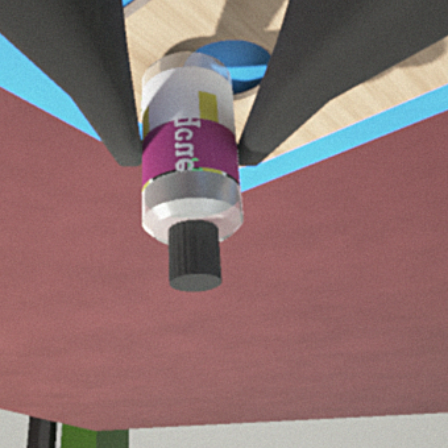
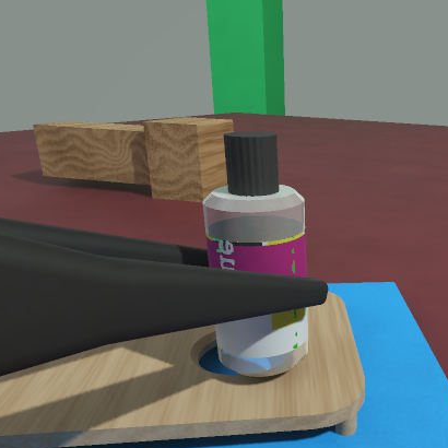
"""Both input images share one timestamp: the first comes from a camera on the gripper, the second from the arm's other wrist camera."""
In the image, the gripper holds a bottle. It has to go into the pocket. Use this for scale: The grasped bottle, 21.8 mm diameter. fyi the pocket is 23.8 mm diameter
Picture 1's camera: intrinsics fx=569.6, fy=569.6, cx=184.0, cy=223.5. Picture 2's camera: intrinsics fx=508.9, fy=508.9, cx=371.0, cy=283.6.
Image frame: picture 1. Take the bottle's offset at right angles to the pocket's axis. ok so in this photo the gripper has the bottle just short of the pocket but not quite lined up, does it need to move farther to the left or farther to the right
farther to the right
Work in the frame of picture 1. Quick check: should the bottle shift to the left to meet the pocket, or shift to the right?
It should shift to the right.
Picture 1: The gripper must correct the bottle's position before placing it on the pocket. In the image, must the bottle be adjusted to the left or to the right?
To the right
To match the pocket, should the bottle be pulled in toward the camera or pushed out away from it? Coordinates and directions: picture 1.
Pushed out
